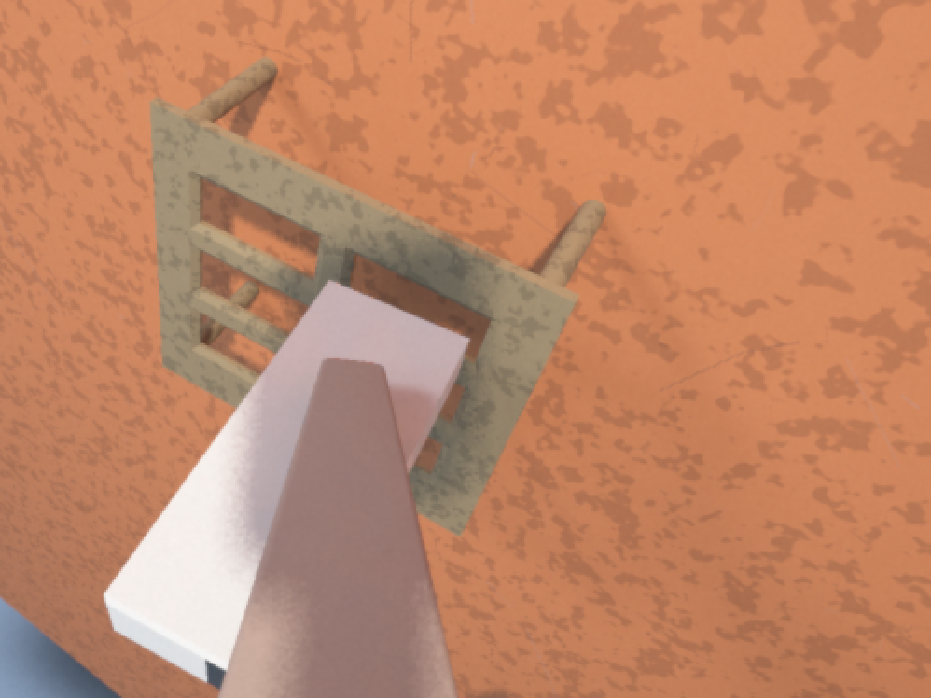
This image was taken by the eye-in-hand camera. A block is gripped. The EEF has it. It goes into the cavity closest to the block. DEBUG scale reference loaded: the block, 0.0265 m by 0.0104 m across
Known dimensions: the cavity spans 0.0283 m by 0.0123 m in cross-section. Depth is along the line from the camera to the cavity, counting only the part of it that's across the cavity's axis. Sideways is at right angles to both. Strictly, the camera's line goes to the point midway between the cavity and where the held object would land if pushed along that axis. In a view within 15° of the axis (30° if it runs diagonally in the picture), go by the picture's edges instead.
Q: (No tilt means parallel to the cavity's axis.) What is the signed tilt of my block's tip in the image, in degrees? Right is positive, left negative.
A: -5°

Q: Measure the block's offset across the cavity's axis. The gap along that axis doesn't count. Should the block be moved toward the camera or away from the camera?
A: away from the camera
